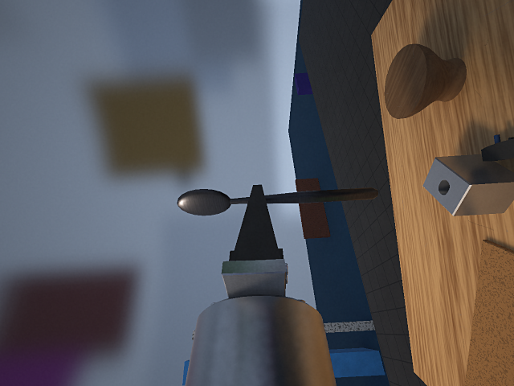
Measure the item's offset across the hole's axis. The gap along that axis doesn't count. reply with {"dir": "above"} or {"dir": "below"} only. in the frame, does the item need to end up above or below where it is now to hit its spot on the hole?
{"dir": "above"}
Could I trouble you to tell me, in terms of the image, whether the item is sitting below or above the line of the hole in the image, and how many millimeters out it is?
Below, 1.2 mm
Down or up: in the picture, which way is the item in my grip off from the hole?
down
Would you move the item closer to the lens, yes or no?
No
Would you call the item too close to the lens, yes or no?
Yes
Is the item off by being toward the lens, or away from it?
Toward the lens, 1.5 mm.
